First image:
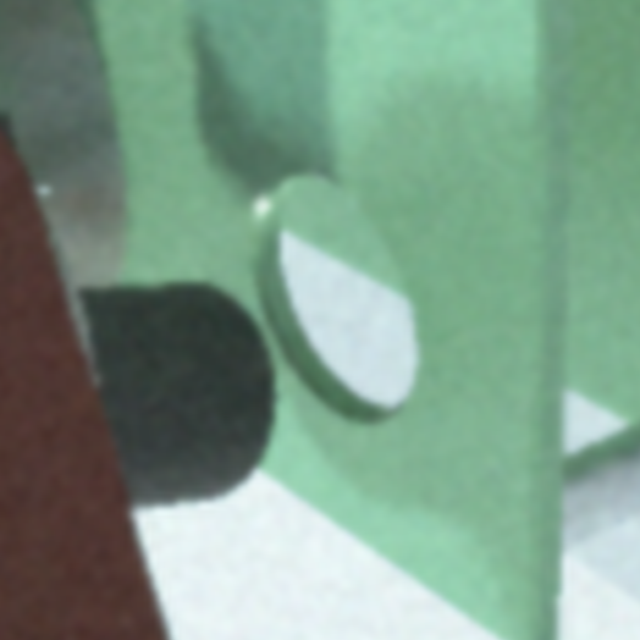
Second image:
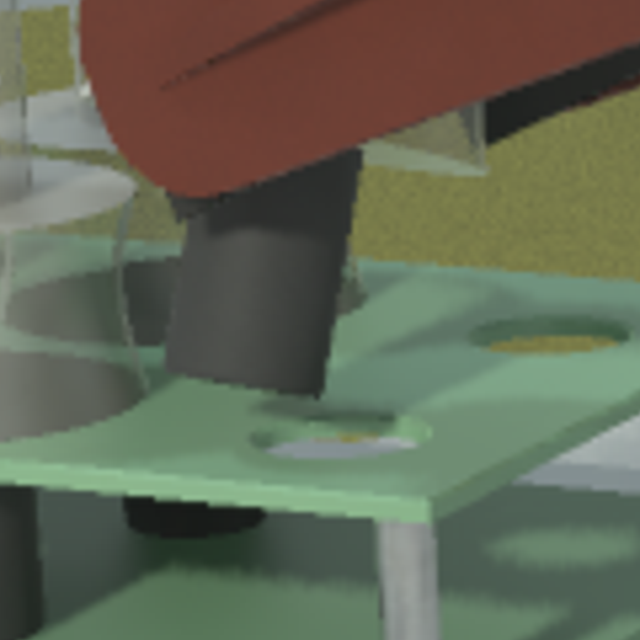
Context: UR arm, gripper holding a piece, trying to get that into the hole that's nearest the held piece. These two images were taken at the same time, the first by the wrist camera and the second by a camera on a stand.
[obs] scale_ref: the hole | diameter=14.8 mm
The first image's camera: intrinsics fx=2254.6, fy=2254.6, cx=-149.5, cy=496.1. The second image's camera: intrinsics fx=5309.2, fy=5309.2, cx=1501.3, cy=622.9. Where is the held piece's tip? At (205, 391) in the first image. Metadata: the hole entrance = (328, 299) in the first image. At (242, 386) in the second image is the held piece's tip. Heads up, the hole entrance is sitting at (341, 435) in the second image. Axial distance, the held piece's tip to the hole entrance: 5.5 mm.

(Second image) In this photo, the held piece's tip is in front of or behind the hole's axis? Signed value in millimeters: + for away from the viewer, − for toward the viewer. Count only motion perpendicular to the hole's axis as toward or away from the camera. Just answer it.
-2.9

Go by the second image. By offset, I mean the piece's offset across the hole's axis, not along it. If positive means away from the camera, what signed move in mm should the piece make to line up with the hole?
+2.9 mm

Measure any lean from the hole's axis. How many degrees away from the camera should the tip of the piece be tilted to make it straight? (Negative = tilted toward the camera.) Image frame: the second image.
15°

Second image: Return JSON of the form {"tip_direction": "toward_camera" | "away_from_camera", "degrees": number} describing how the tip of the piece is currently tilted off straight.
{"tip_direction": "toward_camera", "degrees": 15}

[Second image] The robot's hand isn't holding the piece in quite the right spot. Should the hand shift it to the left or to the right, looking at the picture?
It should shift it to the right.

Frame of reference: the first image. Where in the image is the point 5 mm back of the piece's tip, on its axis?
(141, 397)

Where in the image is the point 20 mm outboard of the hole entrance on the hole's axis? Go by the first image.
(38, 419)

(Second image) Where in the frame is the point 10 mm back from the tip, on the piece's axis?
(261, 270)

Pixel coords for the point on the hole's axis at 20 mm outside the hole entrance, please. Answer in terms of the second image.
(327, 208)

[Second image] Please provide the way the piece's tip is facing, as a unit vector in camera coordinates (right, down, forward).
[-0.16, 0.99, -0.01]

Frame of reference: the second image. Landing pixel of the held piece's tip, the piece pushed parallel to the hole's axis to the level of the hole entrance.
(246, 448)

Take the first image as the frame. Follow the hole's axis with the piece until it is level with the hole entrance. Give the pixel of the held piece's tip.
(279, 360)

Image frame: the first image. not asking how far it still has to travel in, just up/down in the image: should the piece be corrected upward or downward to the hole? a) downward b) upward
b

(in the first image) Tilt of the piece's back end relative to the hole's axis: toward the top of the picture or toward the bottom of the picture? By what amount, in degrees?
14 degrees up
